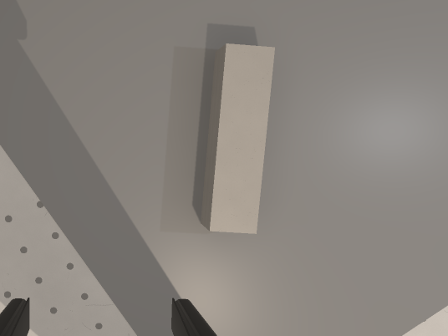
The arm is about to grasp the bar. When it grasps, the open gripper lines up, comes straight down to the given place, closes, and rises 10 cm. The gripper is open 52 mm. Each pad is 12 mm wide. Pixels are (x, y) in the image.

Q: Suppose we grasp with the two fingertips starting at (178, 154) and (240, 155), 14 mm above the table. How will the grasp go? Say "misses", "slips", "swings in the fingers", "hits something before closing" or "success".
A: hits something before closing
